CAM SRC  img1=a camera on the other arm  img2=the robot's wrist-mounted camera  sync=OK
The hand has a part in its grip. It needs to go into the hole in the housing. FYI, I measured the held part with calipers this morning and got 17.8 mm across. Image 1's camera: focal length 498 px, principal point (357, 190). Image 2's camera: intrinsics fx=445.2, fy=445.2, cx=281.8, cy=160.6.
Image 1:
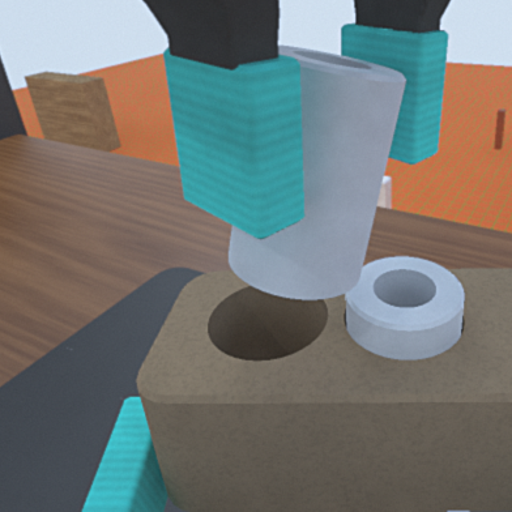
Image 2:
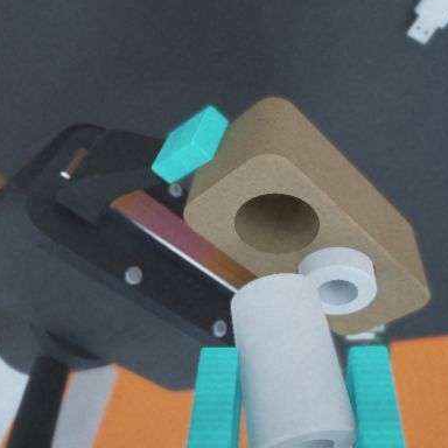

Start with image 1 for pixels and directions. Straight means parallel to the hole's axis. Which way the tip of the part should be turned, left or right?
It should be turned to the right.

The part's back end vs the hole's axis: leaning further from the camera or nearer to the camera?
Further

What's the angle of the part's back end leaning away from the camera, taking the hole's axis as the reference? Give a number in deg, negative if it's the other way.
4

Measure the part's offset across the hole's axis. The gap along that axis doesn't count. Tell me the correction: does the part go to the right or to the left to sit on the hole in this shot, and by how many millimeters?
To the left, 4.6 millimeters

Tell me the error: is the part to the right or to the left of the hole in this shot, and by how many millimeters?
To the right, 4.6 millimeters

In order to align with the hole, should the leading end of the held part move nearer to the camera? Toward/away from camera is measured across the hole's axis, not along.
No

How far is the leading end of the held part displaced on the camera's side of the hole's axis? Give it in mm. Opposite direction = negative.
6.0

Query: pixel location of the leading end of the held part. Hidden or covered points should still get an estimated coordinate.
(295, 262)

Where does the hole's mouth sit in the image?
(268, 316)

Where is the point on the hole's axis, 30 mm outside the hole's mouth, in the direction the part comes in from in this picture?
(247, 133)

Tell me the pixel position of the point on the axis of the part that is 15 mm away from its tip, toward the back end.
(315, 157)

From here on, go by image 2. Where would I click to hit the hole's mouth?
(276, 225)

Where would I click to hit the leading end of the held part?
(274, 299)

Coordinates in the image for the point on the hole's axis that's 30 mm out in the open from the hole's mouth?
(269, 358)

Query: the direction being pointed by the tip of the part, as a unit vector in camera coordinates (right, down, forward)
[-0.19, -0.66, 0.72]

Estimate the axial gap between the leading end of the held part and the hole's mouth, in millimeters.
13.4

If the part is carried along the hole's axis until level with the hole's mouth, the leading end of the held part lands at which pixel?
(277, 249)

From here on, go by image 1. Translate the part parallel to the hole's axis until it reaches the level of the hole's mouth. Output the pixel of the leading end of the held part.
(302, 338)

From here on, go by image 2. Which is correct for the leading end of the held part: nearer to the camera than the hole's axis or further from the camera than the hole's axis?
Further

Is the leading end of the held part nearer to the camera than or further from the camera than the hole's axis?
Further

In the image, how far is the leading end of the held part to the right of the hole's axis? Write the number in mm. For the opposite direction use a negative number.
0.4

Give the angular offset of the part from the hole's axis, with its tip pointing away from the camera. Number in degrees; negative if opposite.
-5

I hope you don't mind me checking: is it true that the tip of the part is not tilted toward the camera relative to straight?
No
